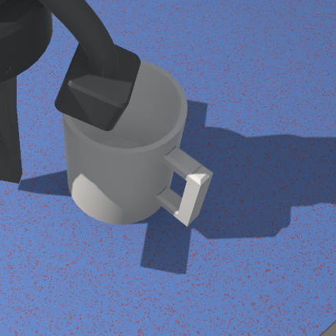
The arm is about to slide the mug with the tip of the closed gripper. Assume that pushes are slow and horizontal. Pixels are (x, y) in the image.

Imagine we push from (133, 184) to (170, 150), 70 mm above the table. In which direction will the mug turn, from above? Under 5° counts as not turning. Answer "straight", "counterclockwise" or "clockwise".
counterclockwise
